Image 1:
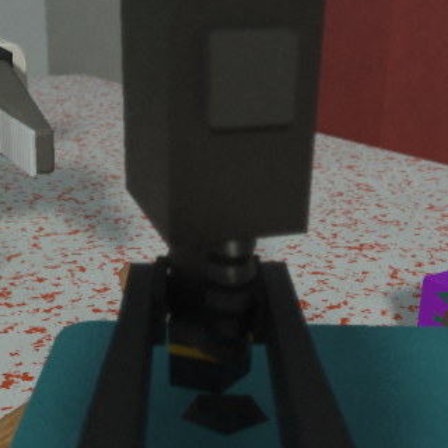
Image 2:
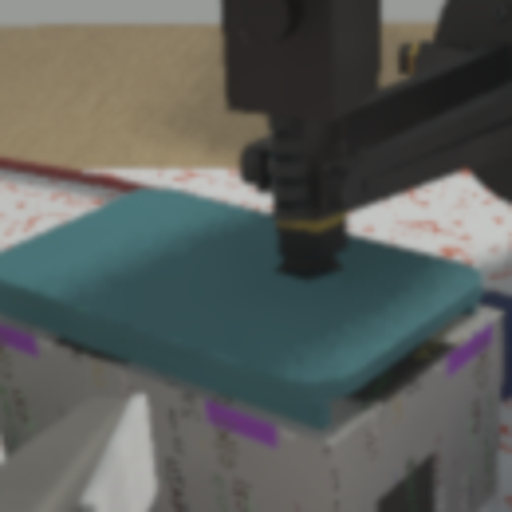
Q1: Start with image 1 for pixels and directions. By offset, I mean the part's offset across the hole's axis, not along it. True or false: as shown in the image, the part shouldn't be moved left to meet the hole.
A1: True

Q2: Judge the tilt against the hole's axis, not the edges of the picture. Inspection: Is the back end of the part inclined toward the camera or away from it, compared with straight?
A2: The back end is inclined 4° toward the camera.

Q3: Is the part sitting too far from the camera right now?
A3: Yes

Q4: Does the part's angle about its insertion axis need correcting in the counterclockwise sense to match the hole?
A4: No.

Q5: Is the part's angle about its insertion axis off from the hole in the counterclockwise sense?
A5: Yes.
